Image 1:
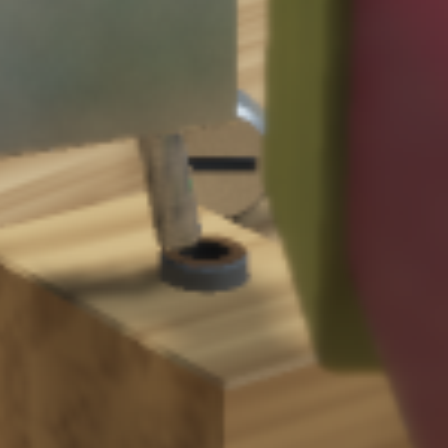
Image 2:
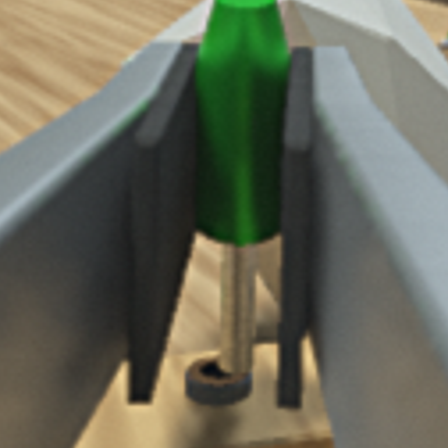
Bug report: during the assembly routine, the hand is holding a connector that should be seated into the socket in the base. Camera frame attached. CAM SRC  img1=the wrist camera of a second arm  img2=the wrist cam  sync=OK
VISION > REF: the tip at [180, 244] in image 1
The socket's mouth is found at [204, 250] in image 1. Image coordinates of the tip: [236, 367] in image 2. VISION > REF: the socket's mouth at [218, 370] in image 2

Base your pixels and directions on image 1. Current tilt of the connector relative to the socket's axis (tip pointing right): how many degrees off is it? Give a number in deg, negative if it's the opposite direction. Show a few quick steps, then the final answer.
Tip at [180, 244]
10 mm back along its center line: [159, 136]
If it were straight, that would be at [181, 132]
The difference has a component of 22.4 px left
At about 11.91 px/mm, that's 22.4 / 11.91 = 1.9 mm
Its top leans asin(1.9 / 10) = 11° that way, so its tip points right
=> 11

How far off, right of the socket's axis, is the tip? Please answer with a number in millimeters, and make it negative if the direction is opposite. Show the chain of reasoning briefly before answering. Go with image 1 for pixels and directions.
Tip at [180, 244], socket at [204, 250]
Gap along the axis ≈ 1.7 mm
Pushed straight in, it lands at [180, 263]
Its miss has a component of 24.0 px left
Scale that way ≈ 11.69 px/mm
Offset = 24.0 / 11.69 = 2.1 mm
=> -2.1

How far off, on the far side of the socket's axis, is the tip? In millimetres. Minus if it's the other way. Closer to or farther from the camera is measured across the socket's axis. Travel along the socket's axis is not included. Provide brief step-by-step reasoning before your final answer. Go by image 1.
Image 1: tip at [180, 244], socket at [204, 250]
Image 2: tip at [236, 367], socket at [218, 370]
Let g be the gap along the axis, d the offset away from image 1's camera, and s the offset to the right in image 1
s ≈ -2.1 mm
In image 1 it looks 0.5 mm out along the axis: 0.93 g + 0.37 d = 0.5
In image 2 it looks 2.0 mm across the axis (right is positive): -0.92 d + 0.39 s = 2.0
Solving: g = 1.8 mm, d = -3.1 mm
=> -3.1
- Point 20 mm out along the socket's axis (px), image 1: [207, 28]
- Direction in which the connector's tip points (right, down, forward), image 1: [0.20, 0.94, 0.26]
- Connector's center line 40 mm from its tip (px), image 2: [244, 31]
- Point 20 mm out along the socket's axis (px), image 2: [224, 195]
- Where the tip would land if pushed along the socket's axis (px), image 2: [236, 382]

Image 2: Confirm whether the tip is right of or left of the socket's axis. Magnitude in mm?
Right, 2.0 mm

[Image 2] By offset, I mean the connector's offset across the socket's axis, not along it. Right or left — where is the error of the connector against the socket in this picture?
Right
